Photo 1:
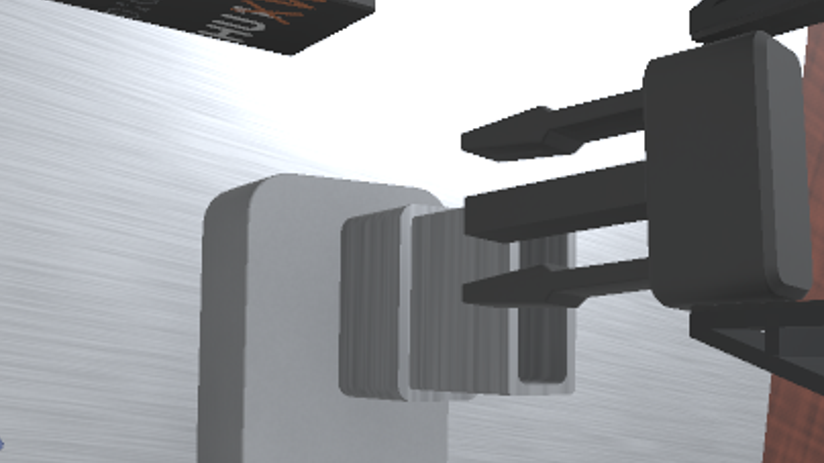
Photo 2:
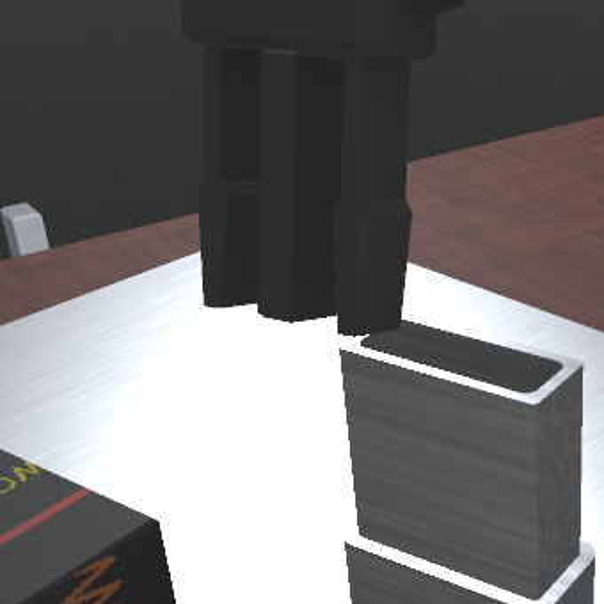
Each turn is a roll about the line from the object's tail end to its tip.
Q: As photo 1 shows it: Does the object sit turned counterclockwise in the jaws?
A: No

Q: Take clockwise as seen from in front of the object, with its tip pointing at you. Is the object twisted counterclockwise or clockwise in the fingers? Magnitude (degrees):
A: 3.4° counterclockwise

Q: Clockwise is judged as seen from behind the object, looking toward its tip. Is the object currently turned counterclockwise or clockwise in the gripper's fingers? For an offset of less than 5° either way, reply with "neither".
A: neither

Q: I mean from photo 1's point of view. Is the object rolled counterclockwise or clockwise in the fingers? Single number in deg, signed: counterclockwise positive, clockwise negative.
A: -3.4
